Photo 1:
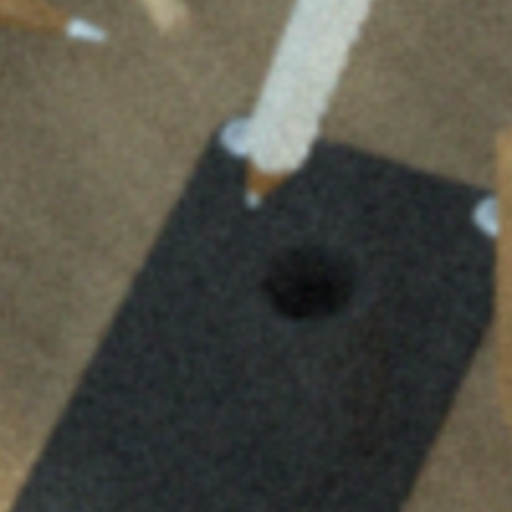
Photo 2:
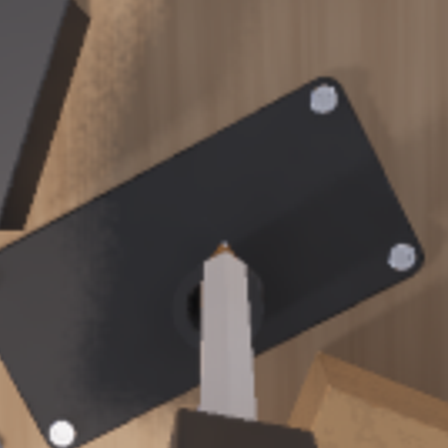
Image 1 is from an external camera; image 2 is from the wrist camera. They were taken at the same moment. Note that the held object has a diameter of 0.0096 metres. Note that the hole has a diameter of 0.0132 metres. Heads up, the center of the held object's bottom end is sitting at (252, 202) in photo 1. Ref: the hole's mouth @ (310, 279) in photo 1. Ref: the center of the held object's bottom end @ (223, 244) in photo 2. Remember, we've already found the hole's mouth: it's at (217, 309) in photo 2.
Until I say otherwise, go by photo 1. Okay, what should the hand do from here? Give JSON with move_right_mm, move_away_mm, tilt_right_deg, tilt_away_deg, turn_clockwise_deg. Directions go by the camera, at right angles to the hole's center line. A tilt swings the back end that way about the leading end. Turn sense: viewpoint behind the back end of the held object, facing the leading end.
{"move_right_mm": 7.0, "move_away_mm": -12.3, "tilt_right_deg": -11, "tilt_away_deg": 11, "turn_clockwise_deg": 0}
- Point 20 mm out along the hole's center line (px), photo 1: (304, 202)
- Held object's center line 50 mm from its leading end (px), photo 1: (312, 56)
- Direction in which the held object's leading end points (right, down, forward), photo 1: [-0.36, 0.44, 0.82]
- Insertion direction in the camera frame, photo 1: [-0.14, 0.60, 0.79]
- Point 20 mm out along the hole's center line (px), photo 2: (213, 315)
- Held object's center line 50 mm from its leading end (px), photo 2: (225, 323)
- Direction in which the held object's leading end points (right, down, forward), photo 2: [0.00, -0.43, 0.90]
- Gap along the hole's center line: 2.7 mm
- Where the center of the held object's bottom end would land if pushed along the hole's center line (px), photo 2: (224, 243)
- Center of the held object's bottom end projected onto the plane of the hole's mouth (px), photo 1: (253, 212)
